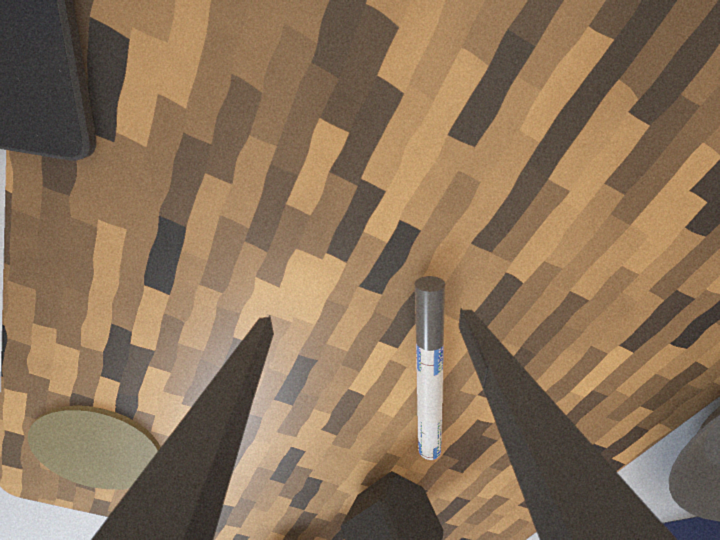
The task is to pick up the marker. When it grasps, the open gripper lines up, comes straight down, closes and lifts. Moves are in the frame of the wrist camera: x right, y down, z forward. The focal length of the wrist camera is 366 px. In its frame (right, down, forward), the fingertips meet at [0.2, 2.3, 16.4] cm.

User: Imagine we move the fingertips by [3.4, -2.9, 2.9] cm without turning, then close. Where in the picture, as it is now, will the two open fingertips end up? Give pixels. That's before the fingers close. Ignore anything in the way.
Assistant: [349, 261] and [508, 254]

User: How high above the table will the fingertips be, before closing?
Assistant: 0.4 cm

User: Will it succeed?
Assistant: No

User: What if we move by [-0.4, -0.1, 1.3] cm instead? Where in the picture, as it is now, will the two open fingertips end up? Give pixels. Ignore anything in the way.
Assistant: [269, 317] and [443, 311]

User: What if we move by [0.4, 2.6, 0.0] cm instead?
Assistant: [281, 381] and [468, 374]

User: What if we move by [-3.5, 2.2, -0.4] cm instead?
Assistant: [189, 376] and [380, 369]

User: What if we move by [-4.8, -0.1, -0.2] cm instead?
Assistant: [163, 323] and [352, 316]

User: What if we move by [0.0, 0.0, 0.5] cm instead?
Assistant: [274, 323] and [456, 316]

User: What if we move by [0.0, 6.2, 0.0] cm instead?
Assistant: [272, 461] and [459, 455]

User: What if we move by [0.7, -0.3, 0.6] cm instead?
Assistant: [290, 315] and [470, 308]
